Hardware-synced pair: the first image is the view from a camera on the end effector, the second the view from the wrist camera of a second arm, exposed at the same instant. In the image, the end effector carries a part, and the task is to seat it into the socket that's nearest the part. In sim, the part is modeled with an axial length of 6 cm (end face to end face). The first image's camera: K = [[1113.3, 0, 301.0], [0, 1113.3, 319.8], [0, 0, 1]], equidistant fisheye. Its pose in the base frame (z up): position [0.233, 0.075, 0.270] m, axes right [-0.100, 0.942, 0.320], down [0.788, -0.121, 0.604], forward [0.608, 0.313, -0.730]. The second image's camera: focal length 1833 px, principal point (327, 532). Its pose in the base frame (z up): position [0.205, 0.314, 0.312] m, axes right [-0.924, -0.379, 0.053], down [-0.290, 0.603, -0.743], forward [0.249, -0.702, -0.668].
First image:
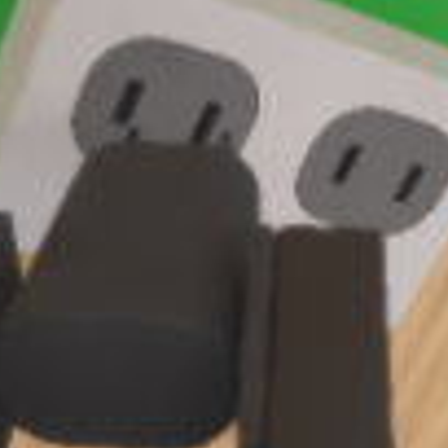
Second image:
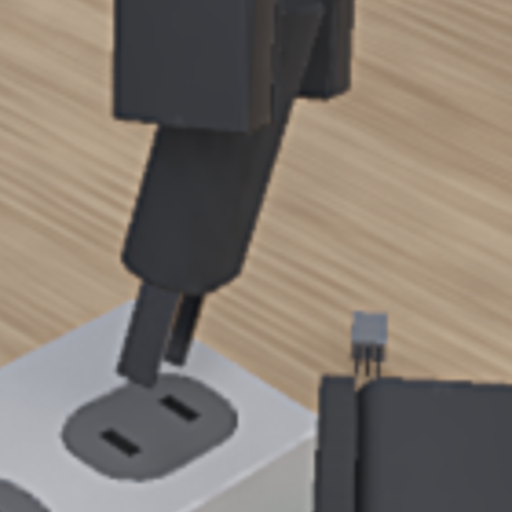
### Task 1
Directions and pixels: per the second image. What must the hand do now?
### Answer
Tilt the part's tail end 16.1° to the left and 14.7° toward the viewer, pivoting on its tip. Twist it 22.6° clockwise, as seen from its tail end. Then guide it straight in.
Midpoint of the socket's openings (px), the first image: (167, 113)
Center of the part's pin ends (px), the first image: (181, 148)
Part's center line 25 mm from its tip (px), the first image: (159, 224)
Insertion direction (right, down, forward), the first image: [-0.32, -0.60, 0.73]
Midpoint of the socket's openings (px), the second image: (150, 425)
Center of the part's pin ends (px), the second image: (150, 370)
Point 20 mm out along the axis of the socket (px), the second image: (148, 322)
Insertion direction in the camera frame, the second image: [-0.05, 0.74, 0.67]
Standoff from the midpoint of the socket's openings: 10.5 mm
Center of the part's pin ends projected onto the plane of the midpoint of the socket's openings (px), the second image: (151, 424)
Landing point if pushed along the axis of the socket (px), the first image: (164, 114)

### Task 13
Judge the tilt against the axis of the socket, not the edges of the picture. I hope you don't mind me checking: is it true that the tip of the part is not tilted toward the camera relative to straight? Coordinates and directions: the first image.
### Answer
Yes

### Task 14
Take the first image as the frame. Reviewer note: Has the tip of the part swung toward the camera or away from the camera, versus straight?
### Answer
The tip has swung 16.1° away from the camera.
